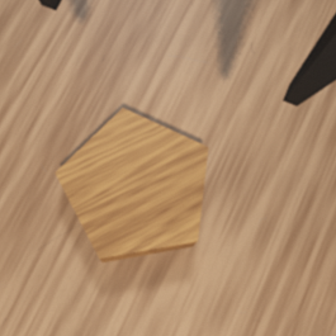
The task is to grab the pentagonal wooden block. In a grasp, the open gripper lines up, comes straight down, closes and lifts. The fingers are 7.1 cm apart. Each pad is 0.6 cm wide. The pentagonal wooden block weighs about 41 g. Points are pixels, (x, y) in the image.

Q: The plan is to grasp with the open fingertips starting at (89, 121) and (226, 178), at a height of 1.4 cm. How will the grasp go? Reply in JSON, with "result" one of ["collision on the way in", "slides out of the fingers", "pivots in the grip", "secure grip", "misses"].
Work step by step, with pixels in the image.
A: Way in: clear.
The fingers overlap it by 0.6 cm from their tips.
Width at the pads: 5.2 cm
Once gripped, the pads press on it about 20° from head-on.
Weight: about 41 g
Center of mass: (136, 189), 2.1 cm horizontally from the middle of where it's gripped
The pads can hold that.
Answer: {"result": "secure grip"}
